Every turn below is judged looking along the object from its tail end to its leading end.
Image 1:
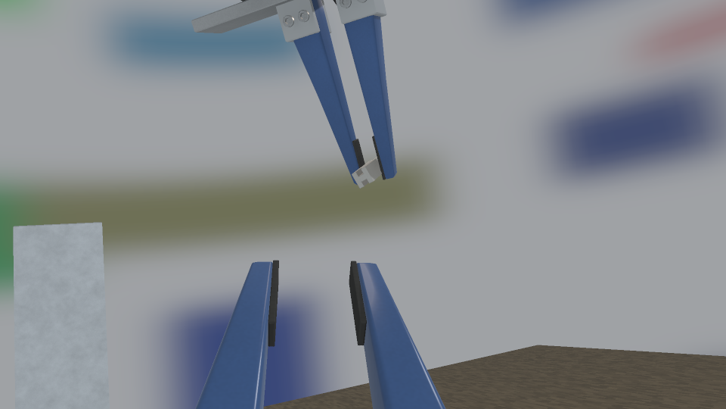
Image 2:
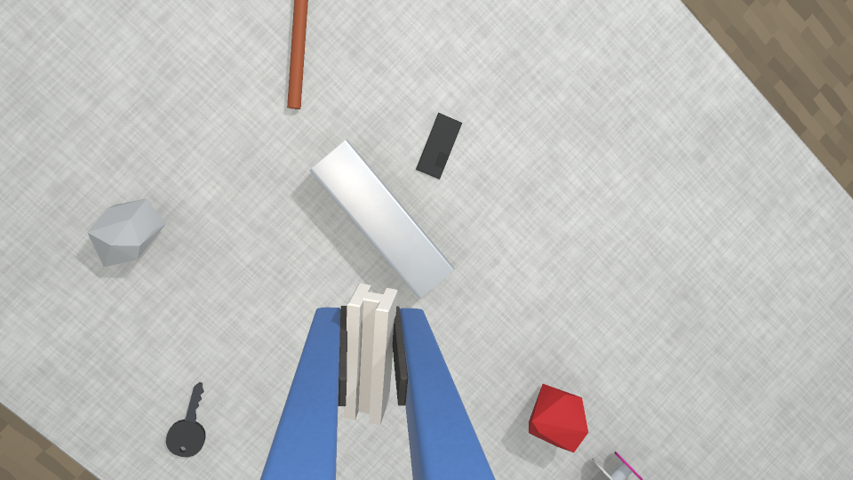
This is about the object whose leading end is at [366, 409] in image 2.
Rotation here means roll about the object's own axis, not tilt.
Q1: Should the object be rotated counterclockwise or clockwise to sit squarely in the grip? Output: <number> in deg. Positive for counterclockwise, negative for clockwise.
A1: 16
